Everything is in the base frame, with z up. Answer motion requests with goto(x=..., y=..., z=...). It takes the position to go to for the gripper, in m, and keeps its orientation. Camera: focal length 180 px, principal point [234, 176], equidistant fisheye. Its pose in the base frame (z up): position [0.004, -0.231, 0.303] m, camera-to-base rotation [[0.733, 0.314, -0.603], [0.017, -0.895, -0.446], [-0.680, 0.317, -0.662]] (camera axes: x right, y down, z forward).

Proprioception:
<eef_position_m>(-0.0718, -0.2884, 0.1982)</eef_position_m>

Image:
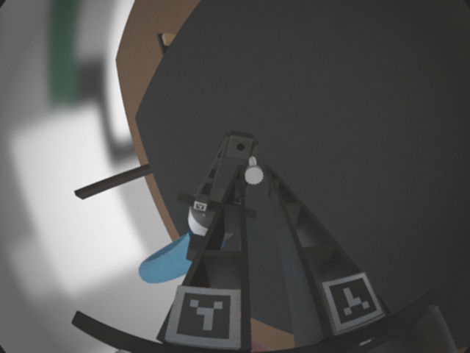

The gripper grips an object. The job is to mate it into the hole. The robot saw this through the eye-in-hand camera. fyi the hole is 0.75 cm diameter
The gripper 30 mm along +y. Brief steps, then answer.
Now at (-0.0718, -0.2884, 0.1982)
Move by (0.0000, 0.0300, 0.0000)
x: -0.0718 + 0.0000 = -0.0718
y: -0.2884 + 0.0300 = -0.2584
z: 0.1982 + 0.0000 = 0.1982
So: goto(x=-0.0718, y=-0.2584, z=0.1982)
